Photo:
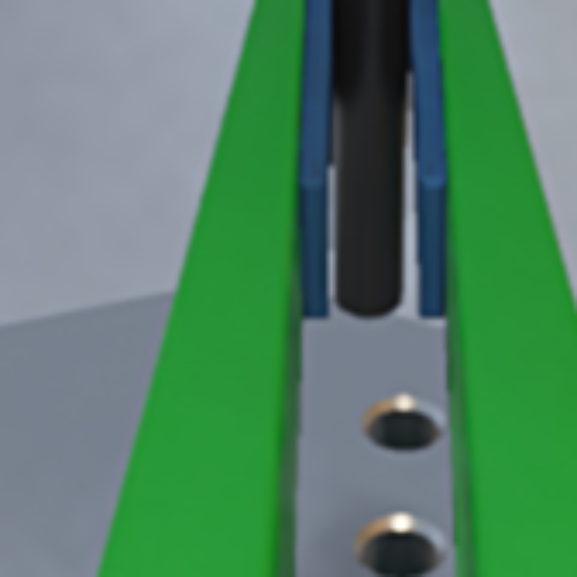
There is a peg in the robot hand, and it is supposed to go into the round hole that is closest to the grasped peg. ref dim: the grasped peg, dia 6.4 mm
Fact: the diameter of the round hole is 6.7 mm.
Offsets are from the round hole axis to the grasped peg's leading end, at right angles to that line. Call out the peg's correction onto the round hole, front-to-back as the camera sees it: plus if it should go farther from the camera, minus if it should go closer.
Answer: +0.9 mm
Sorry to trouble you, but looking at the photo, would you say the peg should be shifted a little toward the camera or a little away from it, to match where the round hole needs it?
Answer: away
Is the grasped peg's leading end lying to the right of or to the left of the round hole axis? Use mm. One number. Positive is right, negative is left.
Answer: -3.3
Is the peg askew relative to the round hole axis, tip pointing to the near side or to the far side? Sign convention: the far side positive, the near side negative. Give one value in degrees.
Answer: 4
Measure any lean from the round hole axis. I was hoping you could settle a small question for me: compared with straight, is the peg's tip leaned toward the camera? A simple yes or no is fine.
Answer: No
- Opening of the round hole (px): (403, 424)
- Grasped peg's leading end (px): (368, 305)
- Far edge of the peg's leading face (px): (368, 290)
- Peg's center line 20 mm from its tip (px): (370, 120)
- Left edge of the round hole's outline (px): (368, 423)
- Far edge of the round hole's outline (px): (403, 402)
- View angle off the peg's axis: 51°
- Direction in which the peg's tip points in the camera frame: [0.00, 0.85, 0.52]
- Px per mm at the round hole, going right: 10.8
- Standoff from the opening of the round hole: 13.9 mm
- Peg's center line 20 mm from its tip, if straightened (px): (369, 112)
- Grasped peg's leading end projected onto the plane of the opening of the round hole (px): (367, 429)
